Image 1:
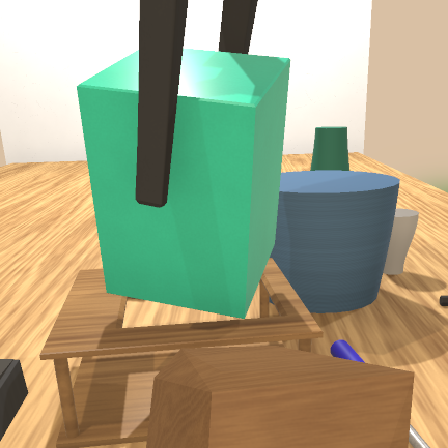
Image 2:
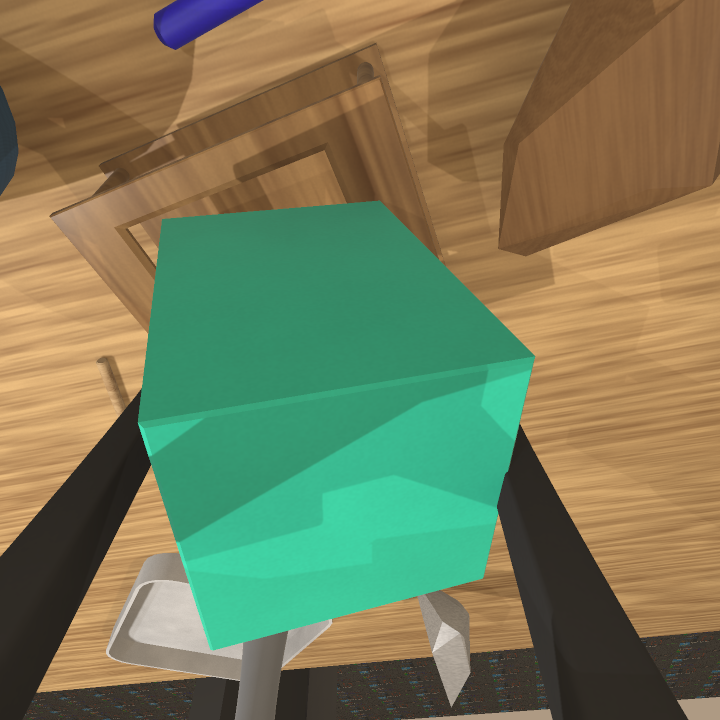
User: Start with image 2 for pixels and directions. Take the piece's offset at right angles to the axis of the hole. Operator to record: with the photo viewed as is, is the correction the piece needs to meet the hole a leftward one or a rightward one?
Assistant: Leftward
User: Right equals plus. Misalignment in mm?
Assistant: 5 mm
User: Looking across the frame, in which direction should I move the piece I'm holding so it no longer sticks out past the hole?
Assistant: To the left.
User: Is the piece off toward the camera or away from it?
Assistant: toward
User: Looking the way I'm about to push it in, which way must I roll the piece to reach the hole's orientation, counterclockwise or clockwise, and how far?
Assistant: Counterclockwise, 22°.
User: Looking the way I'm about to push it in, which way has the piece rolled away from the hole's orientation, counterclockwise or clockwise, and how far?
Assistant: Clockwise, 22°.
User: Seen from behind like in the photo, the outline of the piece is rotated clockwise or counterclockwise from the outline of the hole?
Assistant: clockwise
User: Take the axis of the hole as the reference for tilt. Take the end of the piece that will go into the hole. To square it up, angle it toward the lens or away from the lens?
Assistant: Toward the lens
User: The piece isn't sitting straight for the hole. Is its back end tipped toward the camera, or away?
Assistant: Toward
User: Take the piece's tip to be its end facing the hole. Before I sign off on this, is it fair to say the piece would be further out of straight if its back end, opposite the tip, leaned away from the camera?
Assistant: No
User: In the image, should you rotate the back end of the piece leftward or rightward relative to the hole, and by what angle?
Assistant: Leftward, 13°
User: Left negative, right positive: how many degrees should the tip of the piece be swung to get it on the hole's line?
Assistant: 13°
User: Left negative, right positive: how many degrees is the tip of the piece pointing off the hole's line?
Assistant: -13°
